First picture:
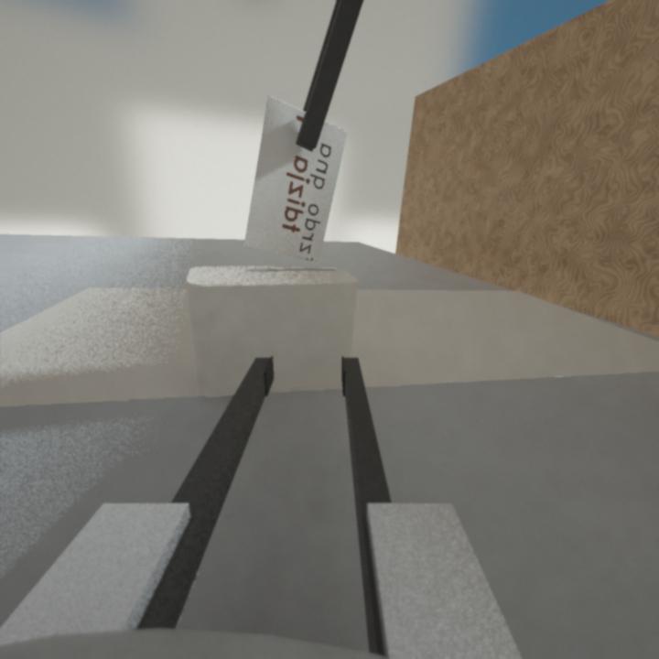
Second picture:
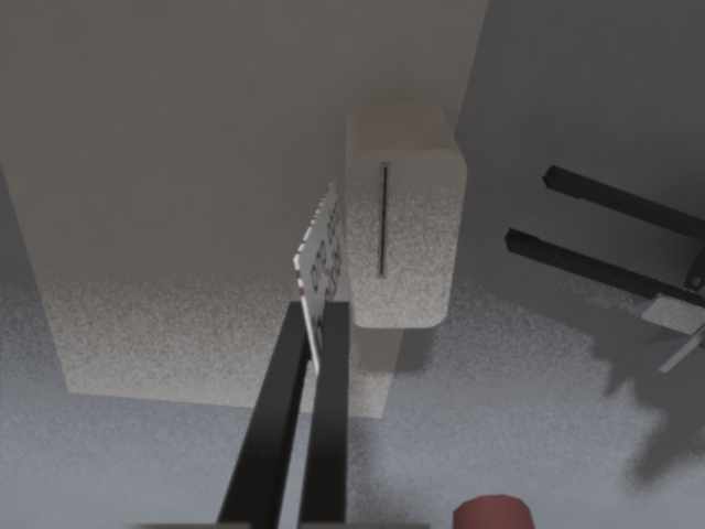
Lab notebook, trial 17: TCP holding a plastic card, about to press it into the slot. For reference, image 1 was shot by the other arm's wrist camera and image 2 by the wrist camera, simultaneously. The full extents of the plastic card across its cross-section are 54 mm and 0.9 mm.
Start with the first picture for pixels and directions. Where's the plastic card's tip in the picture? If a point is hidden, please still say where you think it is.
x=283, y=254
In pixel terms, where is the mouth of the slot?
x=294, y=268
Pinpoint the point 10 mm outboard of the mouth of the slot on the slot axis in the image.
x=294, y=252
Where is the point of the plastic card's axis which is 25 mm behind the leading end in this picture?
x=290, y=216
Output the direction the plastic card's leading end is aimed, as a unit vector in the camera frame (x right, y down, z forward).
[-0.22, 0.95, 0.23]
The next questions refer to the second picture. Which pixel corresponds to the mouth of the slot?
x=383, y=224
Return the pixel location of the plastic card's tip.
x=342, y=238
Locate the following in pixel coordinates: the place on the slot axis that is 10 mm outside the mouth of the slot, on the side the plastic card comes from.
x=384, y=237
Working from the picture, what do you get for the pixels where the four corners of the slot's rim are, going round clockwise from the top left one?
x=384, y=169, x=387, y=169, x=382, y=273, x=380, y=273
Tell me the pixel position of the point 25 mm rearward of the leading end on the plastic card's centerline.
x=336, y=261
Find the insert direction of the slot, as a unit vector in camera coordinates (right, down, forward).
[0.00, -0.57, 0.82]
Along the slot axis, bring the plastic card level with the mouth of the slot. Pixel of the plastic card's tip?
x=343, y=231
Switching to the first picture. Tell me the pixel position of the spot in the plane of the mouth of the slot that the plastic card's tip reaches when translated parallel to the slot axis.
x=283, y=263
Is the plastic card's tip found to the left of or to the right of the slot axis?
left
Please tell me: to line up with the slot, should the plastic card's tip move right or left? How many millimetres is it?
6.9 mm right
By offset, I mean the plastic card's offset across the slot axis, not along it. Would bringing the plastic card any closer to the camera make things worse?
No
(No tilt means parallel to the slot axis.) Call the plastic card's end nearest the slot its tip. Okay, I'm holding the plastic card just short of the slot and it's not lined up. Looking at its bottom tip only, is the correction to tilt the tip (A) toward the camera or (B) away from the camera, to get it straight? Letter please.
B
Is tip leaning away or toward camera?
toward
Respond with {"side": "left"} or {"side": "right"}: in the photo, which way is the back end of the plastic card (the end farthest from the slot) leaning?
{"side": "right"}
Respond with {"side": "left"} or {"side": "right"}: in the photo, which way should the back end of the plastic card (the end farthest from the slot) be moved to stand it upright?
{"side": "left"}
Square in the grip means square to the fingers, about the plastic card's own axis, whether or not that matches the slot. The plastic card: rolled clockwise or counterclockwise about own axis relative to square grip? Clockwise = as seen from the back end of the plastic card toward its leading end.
counterclockwise
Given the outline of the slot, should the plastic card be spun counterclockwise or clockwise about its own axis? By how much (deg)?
8 deg clockwise
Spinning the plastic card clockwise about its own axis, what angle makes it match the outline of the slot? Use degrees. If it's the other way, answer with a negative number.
8
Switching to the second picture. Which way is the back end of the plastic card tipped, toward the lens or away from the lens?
Toward the lens
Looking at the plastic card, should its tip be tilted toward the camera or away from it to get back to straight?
toward
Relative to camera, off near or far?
Far
